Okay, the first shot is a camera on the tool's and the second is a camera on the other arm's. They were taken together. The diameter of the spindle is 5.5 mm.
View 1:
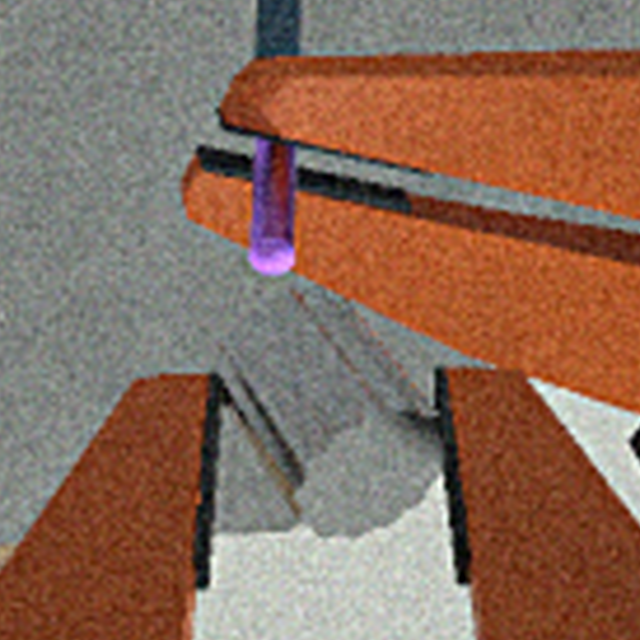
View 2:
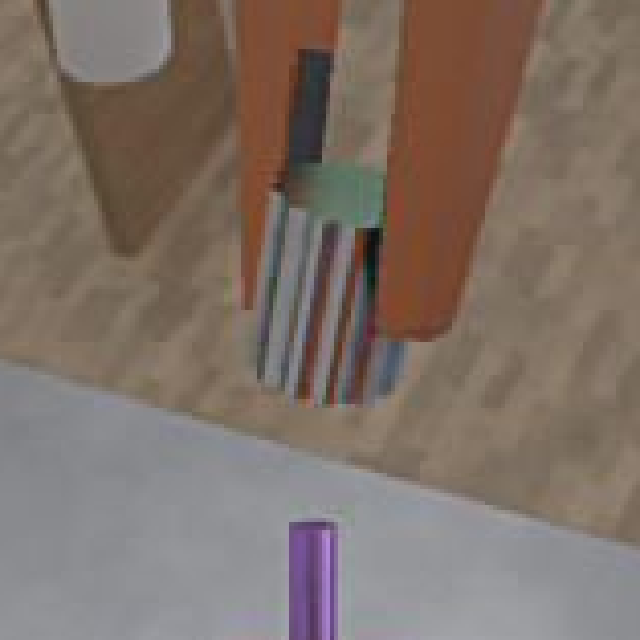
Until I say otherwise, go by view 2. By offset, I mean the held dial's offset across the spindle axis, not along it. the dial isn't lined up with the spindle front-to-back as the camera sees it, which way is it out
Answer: forward, toward the camera
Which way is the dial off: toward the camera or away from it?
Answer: Toward the camera, 1.6 mm.
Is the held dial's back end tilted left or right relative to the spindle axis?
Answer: Right
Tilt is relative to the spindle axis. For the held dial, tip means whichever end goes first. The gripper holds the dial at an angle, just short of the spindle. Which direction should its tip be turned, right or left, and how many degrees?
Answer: Right, 9 degrees
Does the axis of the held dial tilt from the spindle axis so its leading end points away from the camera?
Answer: Yes
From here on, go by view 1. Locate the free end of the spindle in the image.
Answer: (272, 255)
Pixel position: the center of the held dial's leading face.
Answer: (286, 353)
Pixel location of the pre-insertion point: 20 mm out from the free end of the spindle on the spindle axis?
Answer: (269, 362)
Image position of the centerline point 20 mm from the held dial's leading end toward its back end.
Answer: (369, 469)
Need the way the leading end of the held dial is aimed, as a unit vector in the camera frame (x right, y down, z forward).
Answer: [-0.43, -0.43, 0.79]
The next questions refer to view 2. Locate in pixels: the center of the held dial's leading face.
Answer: (322, 364)
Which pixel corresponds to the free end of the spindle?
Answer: (313, 524)
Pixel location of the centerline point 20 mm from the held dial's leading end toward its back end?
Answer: (352, 203)
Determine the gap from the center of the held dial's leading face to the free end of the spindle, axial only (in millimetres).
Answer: 18.8 mm
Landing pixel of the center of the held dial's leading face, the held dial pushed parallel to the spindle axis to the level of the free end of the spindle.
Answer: (322, 527)
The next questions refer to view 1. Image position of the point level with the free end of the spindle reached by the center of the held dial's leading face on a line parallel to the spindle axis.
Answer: (288, 253)
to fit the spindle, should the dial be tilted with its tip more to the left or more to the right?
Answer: right
